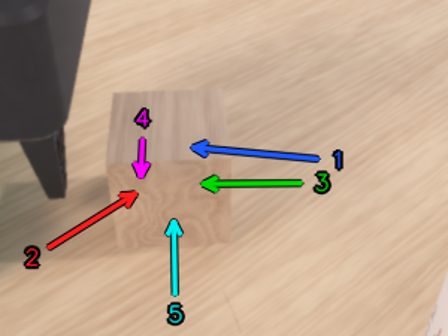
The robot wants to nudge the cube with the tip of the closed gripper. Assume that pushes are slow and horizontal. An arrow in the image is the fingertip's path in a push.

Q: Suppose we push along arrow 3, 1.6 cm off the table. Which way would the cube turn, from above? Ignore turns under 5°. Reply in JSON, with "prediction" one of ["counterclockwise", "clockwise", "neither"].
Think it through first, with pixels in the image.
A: The push goes from [300, 183] to [203, 183].
In the image, it goes mostly left.
The center of mass is at [171, 167]. Projected to the push's height, it's at [172, 184].
The push's line passes through the center of mass.
Pushing left, through the center of mass, slides it with almost no turn.
Answer: {"prediction": "neither"}
